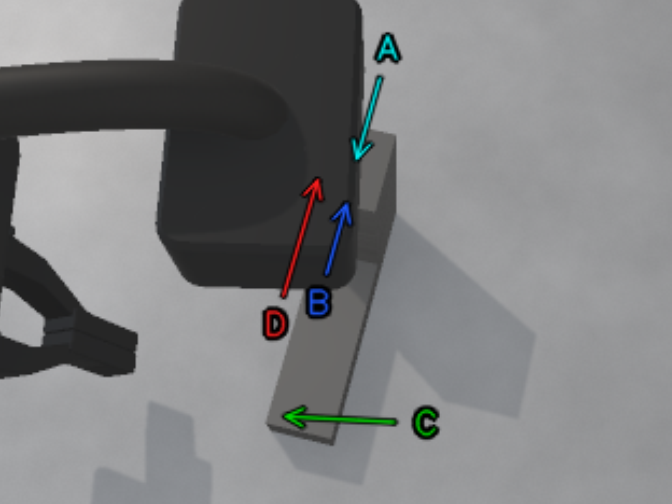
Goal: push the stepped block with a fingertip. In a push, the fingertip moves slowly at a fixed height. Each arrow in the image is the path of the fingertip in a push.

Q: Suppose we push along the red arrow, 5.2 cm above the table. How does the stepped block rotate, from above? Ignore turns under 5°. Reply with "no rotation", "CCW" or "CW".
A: CW
